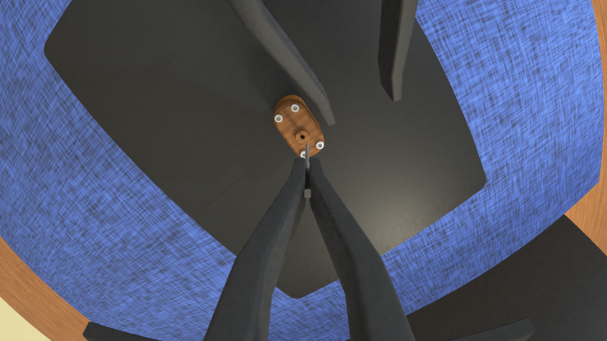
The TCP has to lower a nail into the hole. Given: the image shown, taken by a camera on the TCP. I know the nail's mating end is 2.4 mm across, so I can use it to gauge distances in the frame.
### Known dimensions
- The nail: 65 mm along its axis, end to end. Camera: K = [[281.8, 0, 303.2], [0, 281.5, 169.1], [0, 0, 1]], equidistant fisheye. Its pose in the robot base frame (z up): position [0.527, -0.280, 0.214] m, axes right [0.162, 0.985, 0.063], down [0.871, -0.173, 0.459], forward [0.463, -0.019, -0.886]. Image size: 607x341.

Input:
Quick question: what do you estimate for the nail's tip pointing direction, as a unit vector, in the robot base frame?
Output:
[0.00, 0.07, -1.00]

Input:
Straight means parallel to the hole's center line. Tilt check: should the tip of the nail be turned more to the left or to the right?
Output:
left

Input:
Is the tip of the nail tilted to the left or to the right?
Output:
The tip is tilted to the right.

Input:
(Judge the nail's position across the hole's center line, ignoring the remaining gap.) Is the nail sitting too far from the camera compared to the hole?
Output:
Yes

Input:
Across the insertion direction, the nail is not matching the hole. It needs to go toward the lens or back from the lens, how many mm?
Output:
Toward the lens, 4.7 mm.

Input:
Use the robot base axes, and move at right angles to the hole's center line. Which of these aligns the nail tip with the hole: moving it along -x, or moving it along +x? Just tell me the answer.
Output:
-x

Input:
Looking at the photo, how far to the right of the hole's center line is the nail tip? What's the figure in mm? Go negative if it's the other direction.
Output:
2.5

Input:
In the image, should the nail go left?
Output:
Yes

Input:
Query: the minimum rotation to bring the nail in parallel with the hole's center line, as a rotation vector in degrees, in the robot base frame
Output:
[-4, 0, 0]

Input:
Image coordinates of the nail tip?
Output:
x=307, y=143

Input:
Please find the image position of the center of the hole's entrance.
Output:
x=302, y=137

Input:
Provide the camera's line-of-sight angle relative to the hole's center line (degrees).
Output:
21°

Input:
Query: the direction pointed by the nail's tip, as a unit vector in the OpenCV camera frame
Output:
[0.01, -0.47, 0.88]

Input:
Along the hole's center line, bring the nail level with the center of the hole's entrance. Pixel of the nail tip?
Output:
x=306, y=142

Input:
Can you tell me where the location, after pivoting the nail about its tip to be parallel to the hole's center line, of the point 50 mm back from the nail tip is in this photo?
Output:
x=313, y=177

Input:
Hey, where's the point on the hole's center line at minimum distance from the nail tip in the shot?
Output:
x=302, y=137
